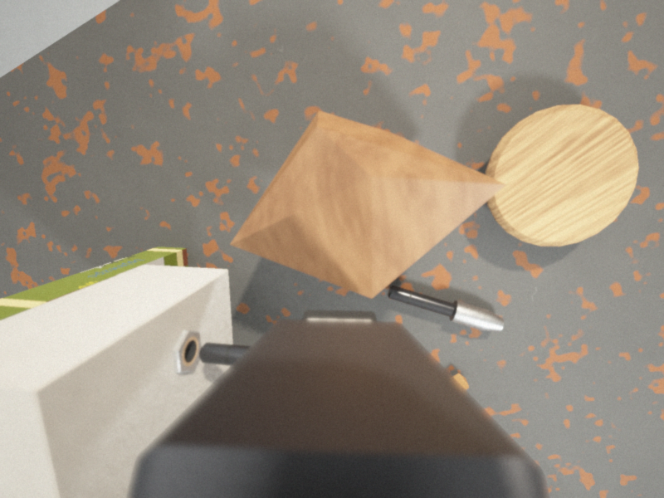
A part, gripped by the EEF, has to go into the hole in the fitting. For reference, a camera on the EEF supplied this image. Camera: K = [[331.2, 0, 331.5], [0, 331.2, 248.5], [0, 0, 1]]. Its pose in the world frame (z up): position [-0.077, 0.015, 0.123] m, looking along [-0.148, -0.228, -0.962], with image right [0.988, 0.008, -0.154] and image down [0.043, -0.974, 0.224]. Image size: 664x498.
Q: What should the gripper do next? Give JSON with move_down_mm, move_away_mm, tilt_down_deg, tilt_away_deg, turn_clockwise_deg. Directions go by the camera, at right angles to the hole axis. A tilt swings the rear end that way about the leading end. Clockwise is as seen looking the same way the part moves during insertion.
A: {"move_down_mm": 0.0, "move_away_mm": 0.2, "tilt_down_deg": 0, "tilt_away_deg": 0, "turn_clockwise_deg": 0}
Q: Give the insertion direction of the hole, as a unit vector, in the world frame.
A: [-1.00, 0.00, 0.00]
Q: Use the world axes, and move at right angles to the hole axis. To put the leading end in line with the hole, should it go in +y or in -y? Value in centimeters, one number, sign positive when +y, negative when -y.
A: -0.01
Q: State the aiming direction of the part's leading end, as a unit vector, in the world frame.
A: [-1.00, 0.00, 0.00]
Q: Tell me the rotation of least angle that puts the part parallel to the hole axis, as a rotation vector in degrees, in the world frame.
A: [0, 0, 0]
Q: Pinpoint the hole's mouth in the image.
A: (190, 351)
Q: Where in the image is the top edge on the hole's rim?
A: (193, 339)
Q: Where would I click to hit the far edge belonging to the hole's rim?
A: (196, 351)
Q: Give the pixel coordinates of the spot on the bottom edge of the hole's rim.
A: (188, 362)
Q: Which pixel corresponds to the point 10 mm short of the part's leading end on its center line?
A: (232, 355)
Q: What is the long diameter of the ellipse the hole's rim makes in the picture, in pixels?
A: 24 px
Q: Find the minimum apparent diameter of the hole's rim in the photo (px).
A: 11 px
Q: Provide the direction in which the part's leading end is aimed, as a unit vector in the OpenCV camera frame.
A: [-0.99, -0.04, 0.15]
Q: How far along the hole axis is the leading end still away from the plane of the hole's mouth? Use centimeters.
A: 0.44 cm
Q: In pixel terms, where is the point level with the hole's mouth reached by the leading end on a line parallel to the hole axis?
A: (190, 351)
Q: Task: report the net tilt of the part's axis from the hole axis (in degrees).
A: 0.1°
